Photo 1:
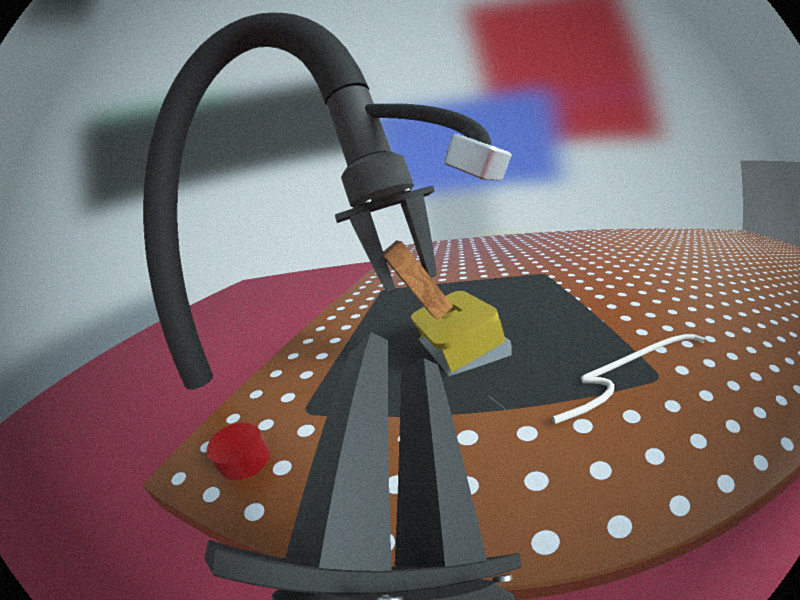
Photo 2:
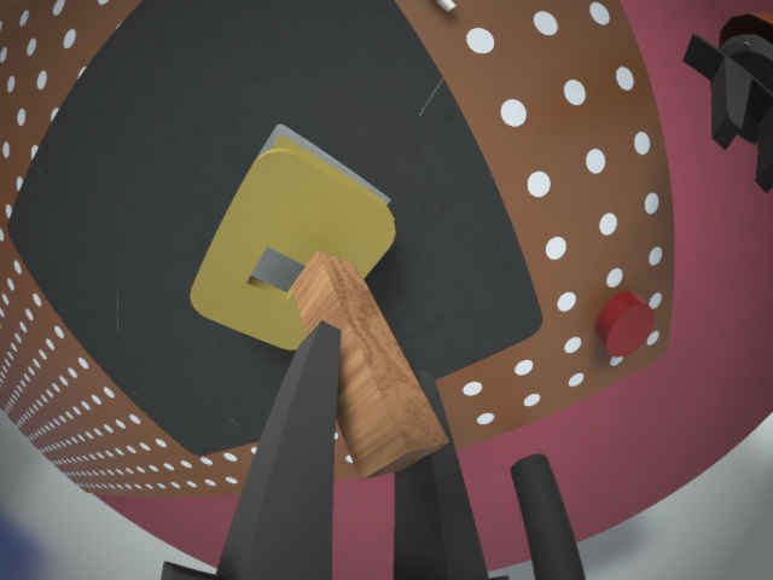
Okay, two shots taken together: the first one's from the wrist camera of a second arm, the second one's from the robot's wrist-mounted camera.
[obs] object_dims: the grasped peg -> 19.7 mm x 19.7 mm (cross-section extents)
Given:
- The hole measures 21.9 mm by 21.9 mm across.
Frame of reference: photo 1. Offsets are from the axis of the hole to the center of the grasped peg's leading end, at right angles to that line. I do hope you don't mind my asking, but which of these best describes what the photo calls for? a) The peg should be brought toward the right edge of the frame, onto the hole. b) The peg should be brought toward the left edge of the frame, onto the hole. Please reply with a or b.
a
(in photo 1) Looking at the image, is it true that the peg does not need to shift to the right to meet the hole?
No
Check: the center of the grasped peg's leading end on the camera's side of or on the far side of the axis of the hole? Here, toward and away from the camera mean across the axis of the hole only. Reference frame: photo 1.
camera's side
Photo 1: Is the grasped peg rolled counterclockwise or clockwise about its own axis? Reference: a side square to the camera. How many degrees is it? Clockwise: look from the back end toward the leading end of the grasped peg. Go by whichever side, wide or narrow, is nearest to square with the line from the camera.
counterclockwise, 7°
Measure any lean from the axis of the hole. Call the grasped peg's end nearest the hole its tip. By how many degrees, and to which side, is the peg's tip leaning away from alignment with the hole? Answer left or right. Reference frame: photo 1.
16 degrees, right
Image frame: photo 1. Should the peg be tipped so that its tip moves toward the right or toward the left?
Its tip should move toward the left.
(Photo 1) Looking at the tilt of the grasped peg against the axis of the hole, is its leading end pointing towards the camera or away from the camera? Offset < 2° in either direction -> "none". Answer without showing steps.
away
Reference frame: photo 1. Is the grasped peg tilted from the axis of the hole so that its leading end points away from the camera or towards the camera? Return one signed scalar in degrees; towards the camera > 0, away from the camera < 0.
-3
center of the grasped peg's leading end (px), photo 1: [441, 310]
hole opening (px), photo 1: [449, 311]
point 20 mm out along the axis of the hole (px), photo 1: [443, 295]
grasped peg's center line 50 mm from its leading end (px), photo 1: [410, 271]
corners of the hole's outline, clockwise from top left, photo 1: [436, 313], [453, 304], [462, 310], [444, 319]
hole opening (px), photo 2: [277, 275]
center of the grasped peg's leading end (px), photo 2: [323, 275]
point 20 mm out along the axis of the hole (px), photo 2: [274, 302]
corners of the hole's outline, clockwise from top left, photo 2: [267, 246], [310, 268], [286, 301], [246, 282]
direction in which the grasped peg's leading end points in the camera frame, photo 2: [-0.38, -0.70, 0.61]
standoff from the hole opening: 14.7 mm
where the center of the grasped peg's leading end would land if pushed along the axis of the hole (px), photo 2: [322, 257]
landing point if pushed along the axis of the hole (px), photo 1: [446, 323]
